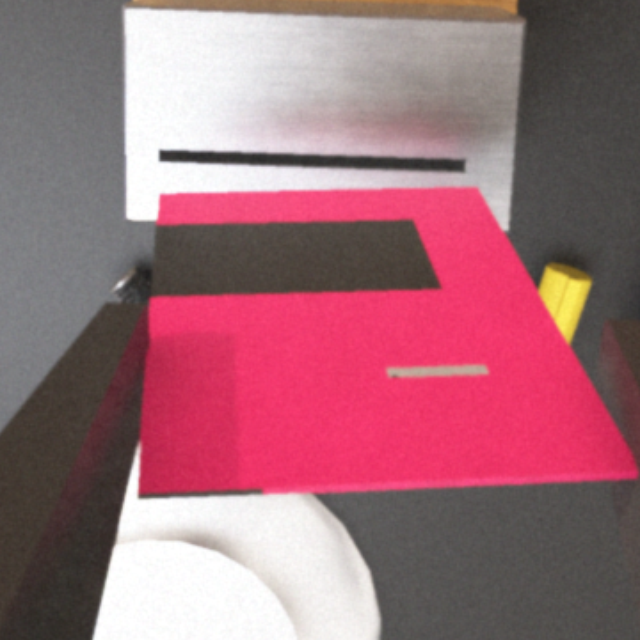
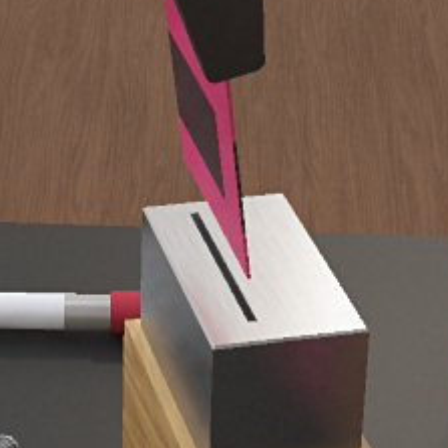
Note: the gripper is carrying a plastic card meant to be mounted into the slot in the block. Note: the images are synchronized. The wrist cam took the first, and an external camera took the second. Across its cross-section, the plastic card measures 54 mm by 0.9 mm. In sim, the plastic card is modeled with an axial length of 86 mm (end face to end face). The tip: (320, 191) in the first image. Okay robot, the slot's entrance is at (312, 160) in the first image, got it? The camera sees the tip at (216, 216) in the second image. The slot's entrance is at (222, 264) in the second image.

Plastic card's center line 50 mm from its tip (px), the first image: (354, 328)
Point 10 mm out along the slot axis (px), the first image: (312, 171)
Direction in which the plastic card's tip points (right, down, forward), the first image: [-0.11, -0.40, 0.91]
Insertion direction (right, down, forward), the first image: [-0.02, -0.25, 0.97]
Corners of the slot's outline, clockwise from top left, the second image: (189, 213), (198, 212), (257, 320), (248, 321)
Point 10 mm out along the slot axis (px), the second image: (223, 229)
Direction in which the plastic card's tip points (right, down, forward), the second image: [0.12, 0.81, 0.57]
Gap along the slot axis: 15 mm
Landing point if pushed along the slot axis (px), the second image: (214, 268)
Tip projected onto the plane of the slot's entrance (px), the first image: (320, 174)
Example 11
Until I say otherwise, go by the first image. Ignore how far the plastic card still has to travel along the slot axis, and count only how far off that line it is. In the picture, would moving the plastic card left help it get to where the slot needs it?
Yes
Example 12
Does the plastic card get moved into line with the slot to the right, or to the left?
left
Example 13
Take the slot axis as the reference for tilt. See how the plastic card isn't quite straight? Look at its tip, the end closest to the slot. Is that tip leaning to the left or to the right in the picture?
Left
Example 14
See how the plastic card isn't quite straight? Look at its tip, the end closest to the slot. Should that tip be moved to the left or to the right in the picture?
Right
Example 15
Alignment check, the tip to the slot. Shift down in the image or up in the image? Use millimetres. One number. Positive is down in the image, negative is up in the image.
-2
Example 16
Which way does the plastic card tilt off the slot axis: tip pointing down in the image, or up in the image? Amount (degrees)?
Up, 9 deg
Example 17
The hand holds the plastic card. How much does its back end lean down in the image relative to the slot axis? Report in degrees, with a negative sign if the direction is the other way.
9
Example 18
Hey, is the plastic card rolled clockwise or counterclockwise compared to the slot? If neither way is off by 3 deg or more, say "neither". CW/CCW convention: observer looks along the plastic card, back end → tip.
neither
